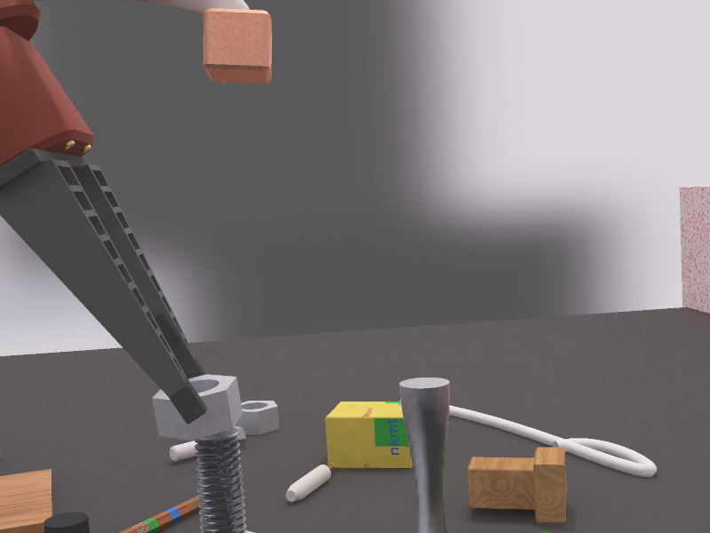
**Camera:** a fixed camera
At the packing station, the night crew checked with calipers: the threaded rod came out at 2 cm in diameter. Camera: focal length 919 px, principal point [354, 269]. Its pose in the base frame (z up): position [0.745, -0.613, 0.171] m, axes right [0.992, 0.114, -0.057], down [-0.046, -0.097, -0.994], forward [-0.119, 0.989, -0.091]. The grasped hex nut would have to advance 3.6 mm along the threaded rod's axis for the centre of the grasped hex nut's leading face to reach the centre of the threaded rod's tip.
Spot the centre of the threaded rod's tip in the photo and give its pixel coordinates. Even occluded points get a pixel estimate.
[216, 432]

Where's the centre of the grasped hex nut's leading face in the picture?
[201, 425]

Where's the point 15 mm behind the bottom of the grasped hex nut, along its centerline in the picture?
[195, 391]

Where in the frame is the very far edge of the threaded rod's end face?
[216, 427]

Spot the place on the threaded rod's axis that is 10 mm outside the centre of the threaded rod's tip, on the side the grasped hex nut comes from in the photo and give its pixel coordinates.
[214, 409]

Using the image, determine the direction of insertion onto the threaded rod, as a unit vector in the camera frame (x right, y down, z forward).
[0.06, 0.99, 0.09]

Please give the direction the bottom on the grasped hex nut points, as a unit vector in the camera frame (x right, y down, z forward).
[0.14, 0.98, 0.17]

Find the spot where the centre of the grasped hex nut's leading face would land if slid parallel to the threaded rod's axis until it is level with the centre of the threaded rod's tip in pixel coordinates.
[202, 433]

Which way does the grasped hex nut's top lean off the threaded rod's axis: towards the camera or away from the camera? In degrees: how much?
Towards, 3°

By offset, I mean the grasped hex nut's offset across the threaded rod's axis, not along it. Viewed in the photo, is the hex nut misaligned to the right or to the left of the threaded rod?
Left

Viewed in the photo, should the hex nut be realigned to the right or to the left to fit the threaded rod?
Right

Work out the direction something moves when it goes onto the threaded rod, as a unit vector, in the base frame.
[0.00, 0.00, -1.00]

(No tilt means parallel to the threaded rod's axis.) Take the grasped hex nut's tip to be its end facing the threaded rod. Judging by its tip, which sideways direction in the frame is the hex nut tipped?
Right

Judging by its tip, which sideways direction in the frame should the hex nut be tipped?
Left

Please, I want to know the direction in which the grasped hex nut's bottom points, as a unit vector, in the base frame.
[0.08, 0.09, -0.99]

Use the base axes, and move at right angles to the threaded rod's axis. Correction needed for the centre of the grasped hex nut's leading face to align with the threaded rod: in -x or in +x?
+x

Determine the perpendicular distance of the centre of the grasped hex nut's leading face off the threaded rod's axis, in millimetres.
6.0 mm
